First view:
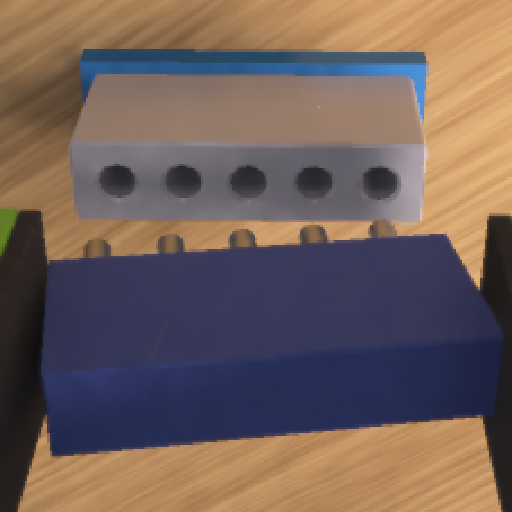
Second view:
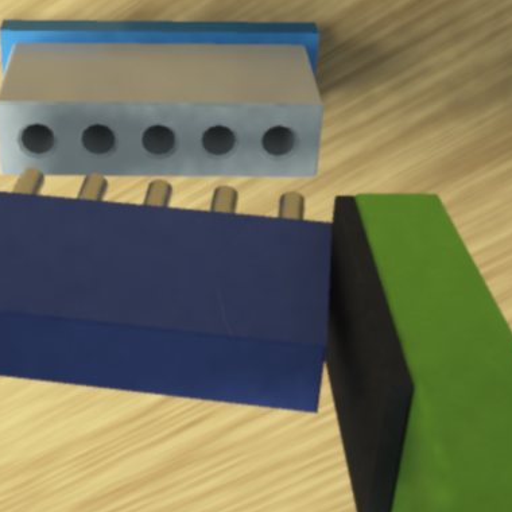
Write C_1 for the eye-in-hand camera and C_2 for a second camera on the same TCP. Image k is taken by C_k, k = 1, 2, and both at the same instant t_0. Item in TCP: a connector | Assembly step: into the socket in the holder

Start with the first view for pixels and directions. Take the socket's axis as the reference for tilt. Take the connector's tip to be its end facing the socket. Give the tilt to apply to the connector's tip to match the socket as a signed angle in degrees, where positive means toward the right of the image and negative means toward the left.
+9°

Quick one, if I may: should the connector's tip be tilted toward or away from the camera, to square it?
Toward

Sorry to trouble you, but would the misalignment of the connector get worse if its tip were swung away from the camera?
Yes
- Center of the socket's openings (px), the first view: (248, 184)
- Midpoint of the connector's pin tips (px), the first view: (241, 241)
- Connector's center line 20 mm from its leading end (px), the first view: (265, 336)
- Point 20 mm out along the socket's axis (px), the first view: (241, 274)
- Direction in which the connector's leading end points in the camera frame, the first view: [-0.16, -0.47, 0.87]
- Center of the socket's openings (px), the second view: (158, 141)
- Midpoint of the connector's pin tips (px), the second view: (160, 190)
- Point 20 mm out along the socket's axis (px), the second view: (157, 220)
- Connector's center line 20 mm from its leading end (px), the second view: (130, 293)
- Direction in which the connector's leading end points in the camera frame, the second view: [0.16, -0.58, 0.80]
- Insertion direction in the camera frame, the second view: [0.00, -0.53, 0.85]
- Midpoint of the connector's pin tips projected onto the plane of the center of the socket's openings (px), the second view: (160, 140)
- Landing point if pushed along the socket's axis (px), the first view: (246, 185)
